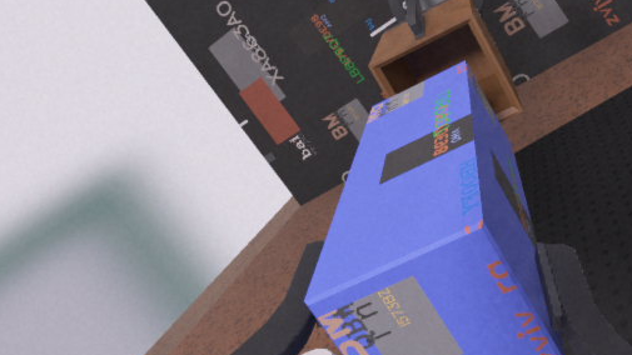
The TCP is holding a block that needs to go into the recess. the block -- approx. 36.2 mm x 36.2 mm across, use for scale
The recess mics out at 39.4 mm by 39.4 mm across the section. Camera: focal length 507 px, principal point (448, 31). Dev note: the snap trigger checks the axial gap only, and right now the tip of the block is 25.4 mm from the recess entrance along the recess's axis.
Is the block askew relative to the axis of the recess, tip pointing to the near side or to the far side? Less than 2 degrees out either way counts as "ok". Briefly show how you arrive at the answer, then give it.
If it were straight, the block would be seen about 26° from end-on
It's seen about 26° from end-on
Its rear end leans 26 - 26 = 0°
So: ok
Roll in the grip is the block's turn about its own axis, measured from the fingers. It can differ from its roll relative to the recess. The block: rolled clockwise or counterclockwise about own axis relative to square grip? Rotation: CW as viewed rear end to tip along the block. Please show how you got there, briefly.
Across its tip, its midline runs from (399, 146) to (487, 104)
Square in the fingers, that would run from (393, 124) to (492, 126)
So it's rolled about 29° counterclockwise
So: counterclockwise
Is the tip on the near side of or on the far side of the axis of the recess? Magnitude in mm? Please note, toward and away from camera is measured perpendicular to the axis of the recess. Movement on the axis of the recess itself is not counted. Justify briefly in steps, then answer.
Tip at (443, 125), recess at (446, 89)
Gap along the axis ≈ 25.4 mm
Pushed straight in, it lands at (443, 97)
Its miss has a component of 8.3 px to the far side
Scale that way ≈ 2.33 px/mm
Offset = 8.3 / 2.33 = 3.6 mm
So: 3.6 mm to the far side
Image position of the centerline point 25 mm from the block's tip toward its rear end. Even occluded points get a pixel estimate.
(442, 162)
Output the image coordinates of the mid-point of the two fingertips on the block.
(440, 248)
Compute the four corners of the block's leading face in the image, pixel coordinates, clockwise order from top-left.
(375, 106), (464, 62), (509, 144), (423, 184)
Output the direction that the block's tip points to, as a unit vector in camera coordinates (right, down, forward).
[0.00, -0.26, 0.97]
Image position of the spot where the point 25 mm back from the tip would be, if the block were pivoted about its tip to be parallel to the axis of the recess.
(442, 162)
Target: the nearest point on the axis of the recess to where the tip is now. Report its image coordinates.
(446, 116)
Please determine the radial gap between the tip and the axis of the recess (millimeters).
3.8
